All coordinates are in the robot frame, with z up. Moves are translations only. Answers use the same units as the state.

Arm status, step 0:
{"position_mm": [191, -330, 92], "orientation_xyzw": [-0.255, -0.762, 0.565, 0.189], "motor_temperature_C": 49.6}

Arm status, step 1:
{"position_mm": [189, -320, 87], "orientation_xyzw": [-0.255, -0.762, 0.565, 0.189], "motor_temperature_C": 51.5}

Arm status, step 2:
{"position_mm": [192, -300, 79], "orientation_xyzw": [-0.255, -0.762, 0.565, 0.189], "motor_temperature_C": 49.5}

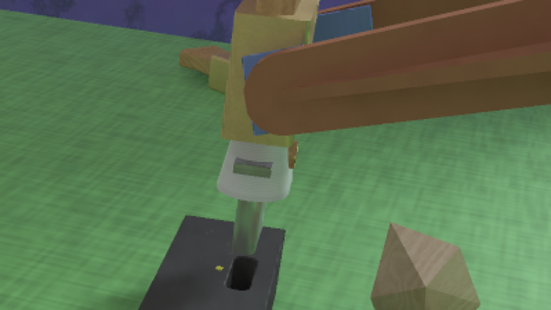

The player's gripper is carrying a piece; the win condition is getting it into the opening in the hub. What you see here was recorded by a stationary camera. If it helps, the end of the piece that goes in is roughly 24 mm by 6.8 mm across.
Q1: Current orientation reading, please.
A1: [-0.255, -0.762, 0.565, 0.189]
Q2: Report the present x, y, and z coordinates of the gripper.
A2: [192, -300, 79]
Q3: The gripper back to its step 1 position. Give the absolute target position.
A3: [189, -320, 87]
